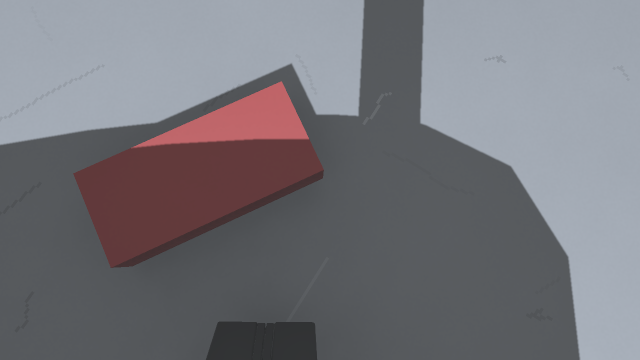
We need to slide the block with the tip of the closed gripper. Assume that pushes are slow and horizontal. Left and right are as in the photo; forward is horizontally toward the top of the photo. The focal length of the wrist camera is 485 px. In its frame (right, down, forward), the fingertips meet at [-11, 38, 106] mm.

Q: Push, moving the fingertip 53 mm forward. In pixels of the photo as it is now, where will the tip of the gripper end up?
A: [271, 120]

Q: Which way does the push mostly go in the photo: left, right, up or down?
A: up

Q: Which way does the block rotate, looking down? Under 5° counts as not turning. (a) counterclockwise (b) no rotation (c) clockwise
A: a
